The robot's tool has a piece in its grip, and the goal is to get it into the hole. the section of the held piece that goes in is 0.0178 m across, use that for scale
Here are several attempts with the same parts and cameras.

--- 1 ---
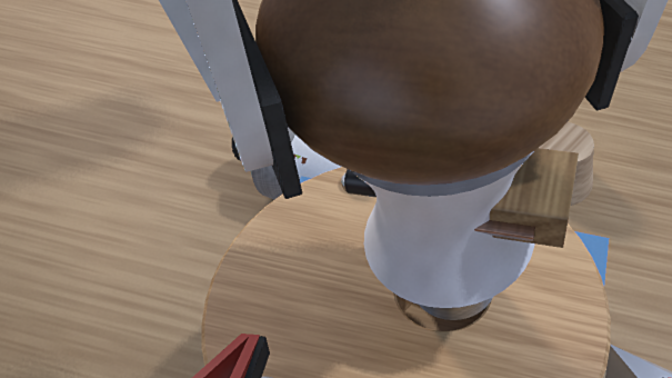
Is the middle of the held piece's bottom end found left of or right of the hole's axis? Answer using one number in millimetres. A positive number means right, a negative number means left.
2

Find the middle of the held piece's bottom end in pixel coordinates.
(454, 284)

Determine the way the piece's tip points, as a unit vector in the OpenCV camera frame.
[0.06, 0.52, 0.85]

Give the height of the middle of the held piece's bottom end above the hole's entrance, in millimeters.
3 mm

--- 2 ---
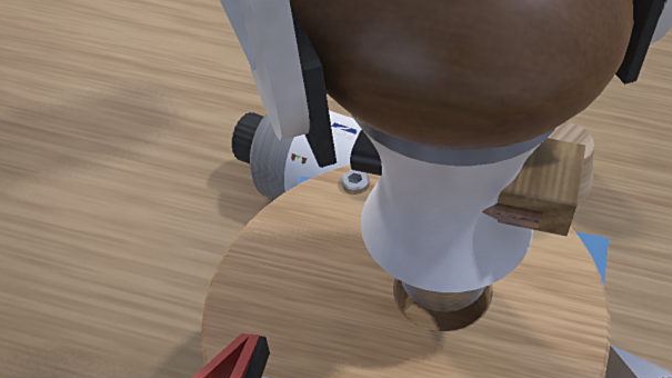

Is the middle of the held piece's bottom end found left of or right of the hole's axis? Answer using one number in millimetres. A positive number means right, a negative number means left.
0

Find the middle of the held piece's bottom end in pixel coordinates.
(443, 277)

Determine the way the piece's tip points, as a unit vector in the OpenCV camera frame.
[-0.05, 0.56, 0.83]

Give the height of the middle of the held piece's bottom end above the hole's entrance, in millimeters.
4 mm

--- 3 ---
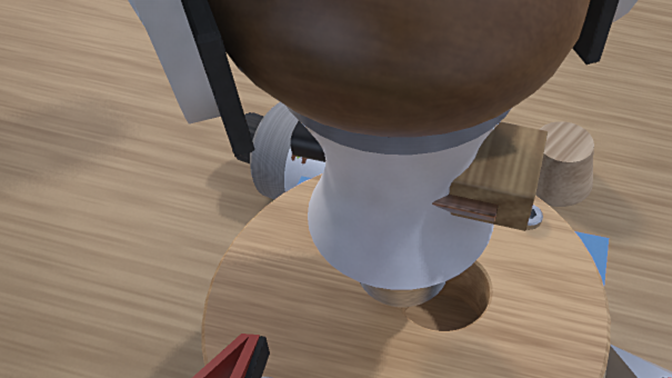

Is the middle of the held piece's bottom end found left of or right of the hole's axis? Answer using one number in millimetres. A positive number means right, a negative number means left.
-8

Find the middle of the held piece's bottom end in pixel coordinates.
(403, 269)

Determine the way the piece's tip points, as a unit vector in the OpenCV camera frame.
[-0.06, 0.53, 0.84]

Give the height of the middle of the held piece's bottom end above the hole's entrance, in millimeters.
11 mm

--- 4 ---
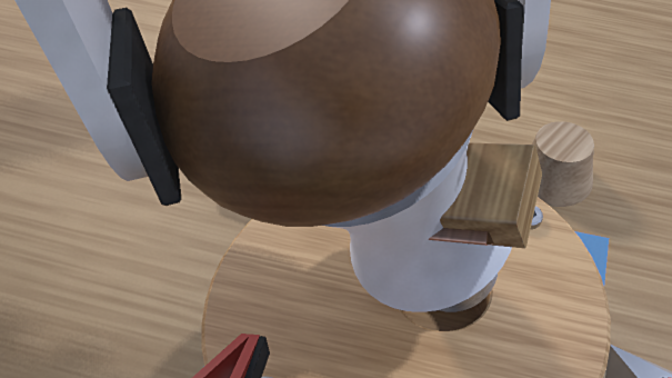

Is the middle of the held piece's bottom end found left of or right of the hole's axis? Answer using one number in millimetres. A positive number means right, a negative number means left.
3

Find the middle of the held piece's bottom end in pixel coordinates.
(457, 273)

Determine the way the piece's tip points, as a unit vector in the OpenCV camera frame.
[0.27, 0.41, 0.87]

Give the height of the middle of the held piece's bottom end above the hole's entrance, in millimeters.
5 mm

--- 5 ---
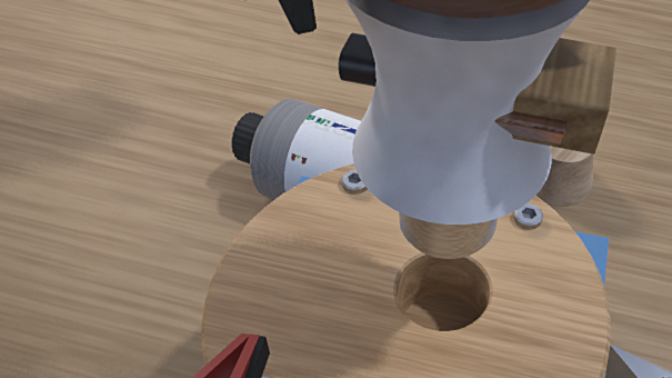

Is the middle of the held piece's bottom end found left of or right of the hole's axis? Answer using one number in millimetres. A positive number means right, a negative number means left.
0

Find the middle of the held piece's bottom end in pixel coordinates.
(447, 222)

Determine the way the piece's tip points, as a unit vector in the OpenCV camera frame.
[-0.05, 0.56, 0.83]

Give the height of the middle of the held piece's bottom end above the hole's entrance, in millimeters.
22 mm

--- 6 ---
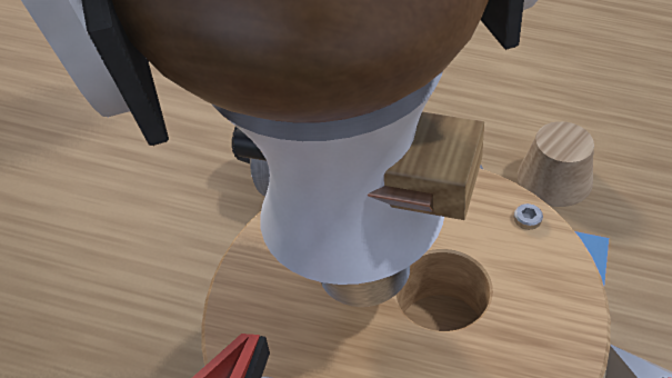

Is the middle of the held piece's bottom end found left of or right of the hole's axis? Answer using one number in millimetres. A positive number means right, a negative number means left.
-16

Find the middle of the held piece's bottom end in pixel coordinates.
(365, 270)

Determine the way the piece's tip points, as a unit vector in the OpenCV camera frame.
[-0.01, 0.57, 0.82]

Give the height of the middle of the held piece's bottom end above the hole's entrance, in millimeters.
10 mm

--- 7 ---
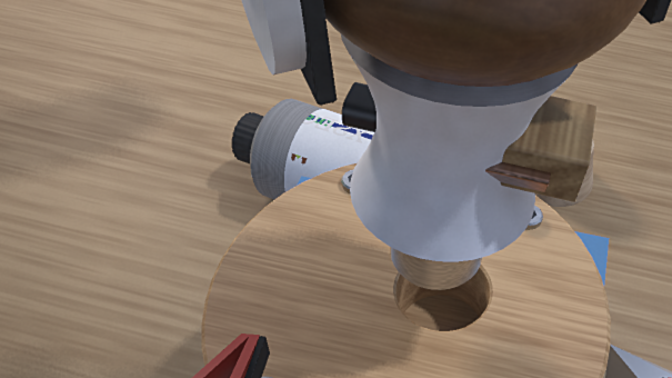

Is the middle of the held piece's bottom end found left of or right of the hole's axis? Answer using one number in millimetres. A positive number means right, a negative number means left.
-2

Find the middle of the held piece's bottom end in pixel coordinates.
(436, 254)

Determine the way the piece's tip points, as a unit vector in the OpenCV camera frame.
[-0.09, 0.58, 0.81]

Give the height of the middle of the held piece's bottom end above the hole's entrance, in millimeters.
13 mm

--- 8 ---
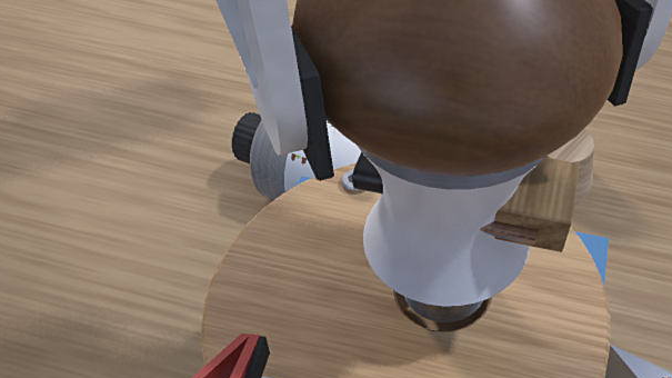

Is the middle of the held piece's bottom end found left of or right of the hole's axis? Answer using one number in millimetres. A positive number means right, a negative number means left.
0

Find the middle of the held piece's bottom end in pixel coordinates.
(444, 288)

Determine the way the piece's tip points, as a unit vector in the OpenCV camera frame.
[-0.04, 0.56, 0.83]

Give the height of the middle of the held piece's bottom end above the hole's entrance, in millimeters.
0 mm
